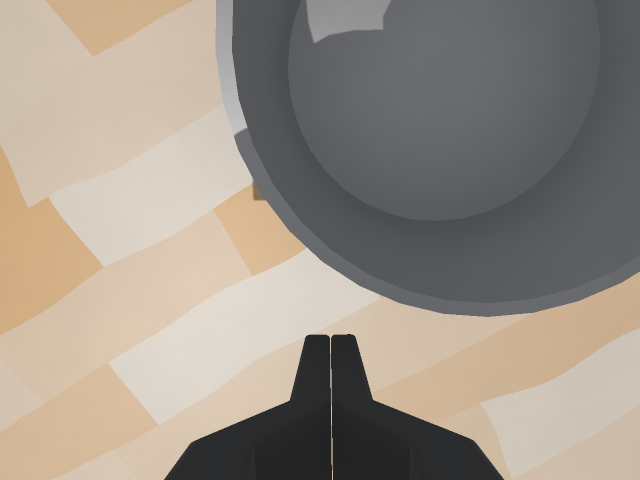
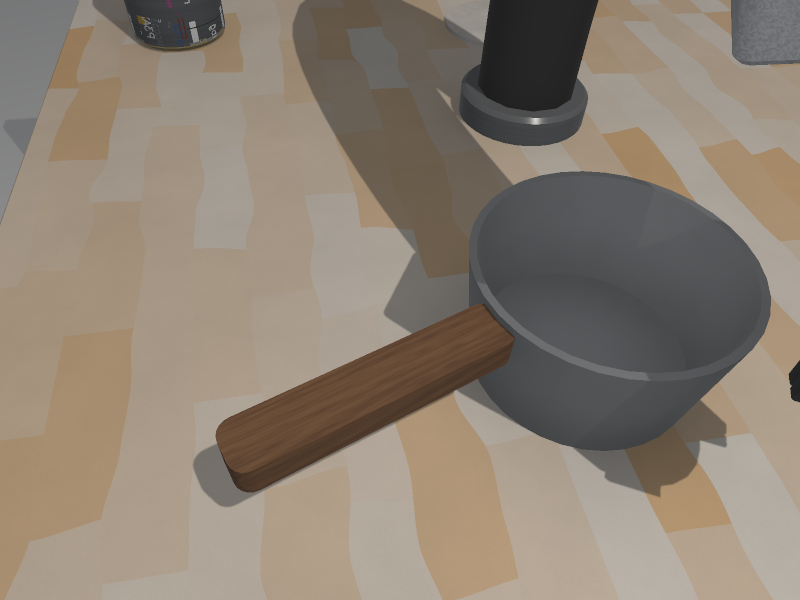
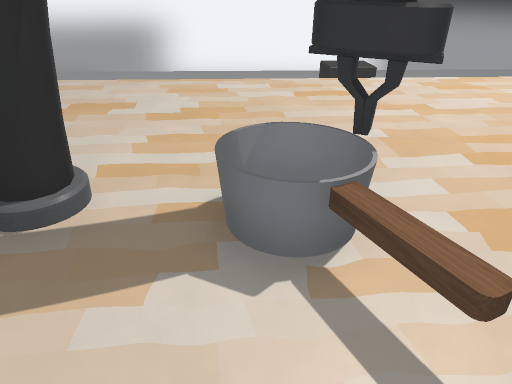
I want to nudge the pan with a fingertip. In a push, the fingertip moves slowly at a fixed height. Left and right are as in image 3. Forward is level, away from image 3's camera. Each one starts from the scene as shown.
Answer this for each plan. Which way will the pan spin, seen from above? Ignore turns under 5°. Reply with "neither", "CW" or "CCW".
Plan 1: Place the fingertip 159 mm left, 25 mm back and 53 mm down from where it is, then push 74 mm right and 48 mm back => CCW
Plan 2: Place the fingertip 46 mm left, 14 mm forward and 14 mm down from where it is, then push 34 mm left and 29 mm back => CCW
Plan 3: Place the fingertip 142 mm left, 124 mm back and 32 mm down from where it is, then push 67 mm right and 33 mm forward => CCW
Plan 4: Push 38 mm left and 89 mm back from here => CW
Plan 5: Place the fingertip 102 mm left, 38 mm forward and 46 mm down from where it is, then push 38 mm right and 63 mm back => CW
